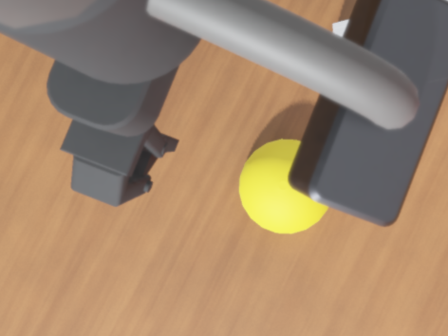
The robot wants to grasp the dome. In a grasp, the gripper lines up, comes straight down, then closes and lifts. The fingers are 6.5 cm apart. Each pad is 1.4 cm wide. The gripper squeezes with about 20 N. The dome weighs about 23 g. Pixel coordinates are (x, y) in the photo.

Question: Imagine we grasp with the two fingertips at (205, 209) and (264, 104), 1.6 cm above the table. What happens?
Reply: The fingers miss it, and close on air.
